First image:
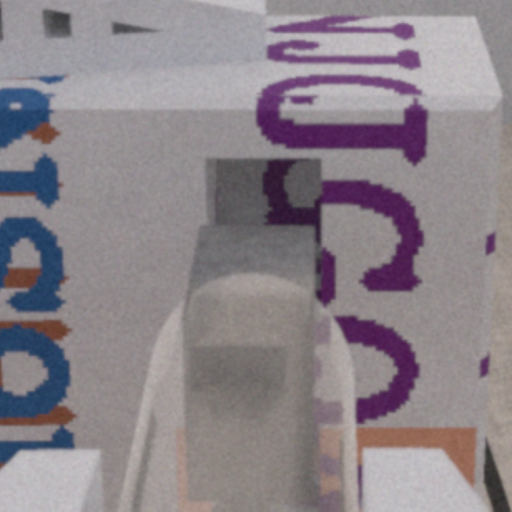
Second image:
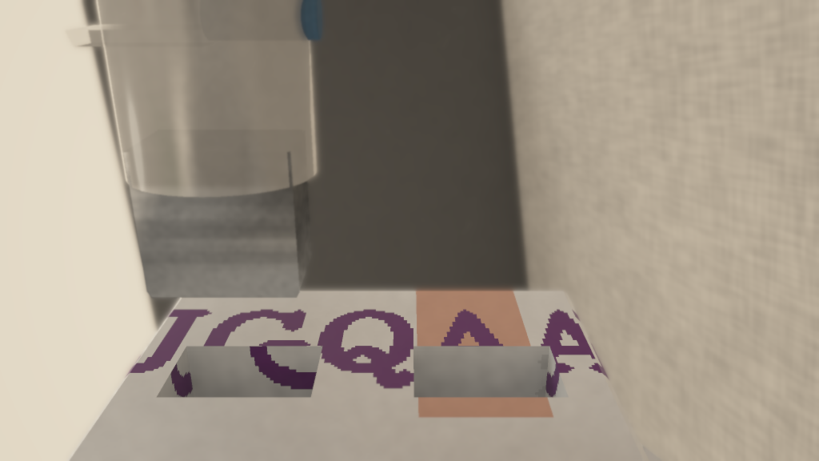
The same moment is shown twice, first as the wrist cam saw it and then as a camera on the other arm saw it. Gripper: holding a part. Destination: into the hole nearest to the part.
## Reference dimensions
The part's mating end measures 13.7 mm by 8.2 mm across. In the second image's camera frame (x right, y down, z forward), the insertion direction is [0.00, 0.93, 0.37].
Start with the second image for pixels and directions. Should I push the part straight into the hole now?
Yes. It's lined up and straight, so push it straight in.

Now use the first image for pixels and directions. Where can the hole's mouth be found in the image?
[264, 242]

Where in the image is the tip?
[258, 305]

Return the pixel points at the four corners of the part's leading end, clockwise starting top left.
[203, 225], [312, 225], [311, 382], [207, 383]

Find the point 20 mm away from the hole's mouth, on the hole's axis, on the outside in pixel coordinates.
[252, 380]

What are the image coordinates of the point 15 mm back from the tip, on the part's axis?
[248, 425]

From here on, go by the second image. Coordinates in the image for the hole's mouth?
[244, 370]

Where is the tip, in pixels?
[234, 278]

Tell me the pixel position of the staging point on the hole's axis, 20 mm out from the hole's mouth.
[224, 180]

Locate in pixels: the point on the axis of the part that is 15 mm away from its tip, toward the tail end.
[218, 123]

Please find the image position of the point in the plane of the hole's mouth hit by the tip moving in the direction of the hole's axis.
[244, 370]

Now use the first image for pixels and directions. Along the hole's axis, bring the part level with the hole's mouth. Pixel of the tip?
[264, 242]
